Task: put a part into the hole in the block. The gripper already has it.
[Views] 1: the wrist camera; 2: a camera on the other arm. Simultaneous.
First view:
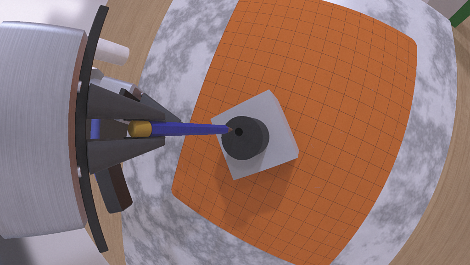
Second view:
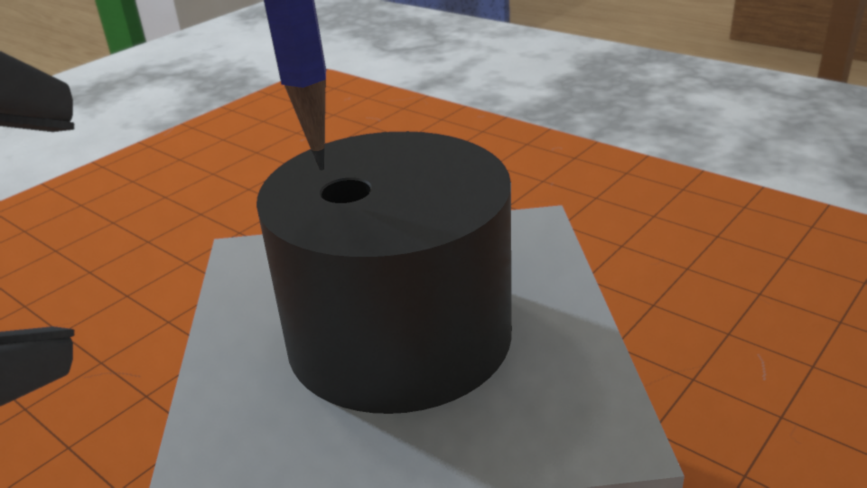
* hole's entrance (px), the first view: (238, 132)
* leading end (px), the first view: (233, 129)
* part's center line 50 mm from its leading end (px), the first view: (207, 129)
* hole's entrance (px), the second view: (345, 190)
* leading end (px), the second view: (321, 169)
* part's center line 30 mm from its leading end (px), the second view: (292, 17)
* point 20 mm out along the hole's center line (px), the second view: (333, 95)
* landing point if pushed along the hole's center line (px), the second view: (326, 197)
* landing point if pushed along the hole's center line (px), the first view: (235, 129)
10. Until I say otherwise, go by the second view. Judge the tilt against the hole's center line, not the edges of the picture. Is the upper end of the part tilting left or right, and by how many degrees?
Left, 2 degrees
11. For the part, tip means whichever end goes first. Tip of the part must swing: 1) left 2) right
1
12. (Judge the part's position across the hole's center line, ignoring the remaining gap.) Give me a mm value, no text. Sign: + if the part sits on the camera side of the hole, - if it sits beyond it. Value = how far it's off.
2.0
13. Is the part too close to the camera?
Yes.
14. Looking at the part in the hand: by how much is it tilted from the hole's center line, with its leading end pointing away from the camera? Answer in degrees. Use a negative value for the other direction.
+3
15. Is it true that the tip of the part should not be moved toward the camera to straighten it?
No
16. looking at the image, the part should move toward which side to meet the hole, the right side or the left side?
the right side
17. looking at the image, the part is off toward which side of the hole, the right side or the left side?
the left side
